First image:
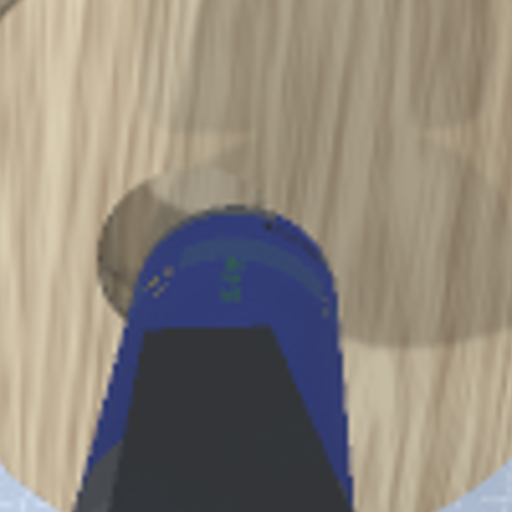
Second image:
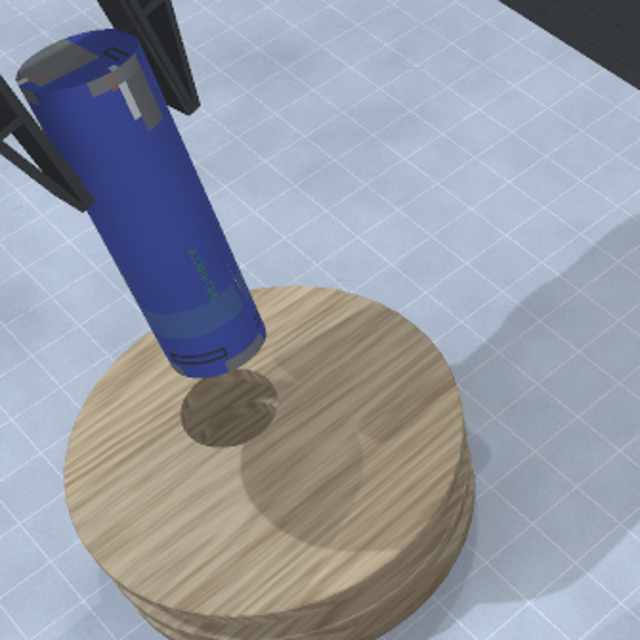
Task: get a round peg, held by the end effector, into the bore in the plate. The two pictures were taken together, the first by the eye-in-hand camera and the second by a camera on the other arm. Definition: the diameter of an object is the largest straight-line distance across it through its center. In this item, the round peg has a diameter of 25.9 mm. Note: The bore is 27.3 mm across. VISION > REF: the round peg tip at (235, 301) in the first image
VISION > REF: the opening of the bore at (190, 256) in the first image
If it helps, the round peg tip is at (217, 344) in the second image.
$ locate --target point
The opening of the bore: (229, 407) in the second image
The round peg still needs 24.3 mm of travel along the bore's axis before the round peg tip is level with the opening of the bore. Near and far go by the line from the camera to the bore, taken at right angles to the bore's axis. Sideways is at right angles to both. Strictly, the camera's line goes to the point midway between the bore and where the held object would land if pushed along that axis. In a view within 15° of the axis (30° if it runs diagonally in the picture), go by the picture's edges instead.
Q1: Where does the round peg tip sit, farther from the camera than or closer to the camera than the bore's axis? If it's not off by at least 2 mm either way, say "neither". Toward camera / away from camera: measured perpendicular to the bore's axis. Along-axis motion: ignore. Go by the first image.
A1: closer
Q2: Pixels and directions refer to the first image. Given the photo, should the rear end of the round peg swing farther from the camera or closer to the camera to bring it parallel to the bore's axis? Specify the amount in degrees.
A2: farther, 8 deg
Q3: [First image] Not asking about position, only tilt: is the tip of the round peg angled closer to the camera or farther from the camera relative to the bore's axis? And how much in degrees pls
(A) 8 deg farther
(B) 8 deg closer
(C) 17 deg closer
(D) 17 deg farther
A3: A
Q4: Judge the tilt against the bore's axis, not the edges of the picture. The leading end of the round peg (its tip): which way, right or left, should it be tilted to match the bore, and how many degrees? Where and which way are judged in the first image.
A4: Left, 10°
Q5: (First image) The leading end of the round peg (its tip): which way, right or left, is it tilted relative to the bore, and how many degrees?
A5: Right, 10°
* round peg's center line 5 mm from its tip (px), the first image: (234, 316)
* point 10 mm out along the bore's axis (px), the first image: (201, 285)
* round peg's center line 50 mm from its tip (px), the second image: (130, 167)
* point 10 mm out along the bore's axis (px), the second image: (217, 384)
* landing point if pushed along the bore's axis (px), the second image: (244, 402)
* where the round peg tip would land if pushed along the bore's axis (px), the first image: (206, 230)
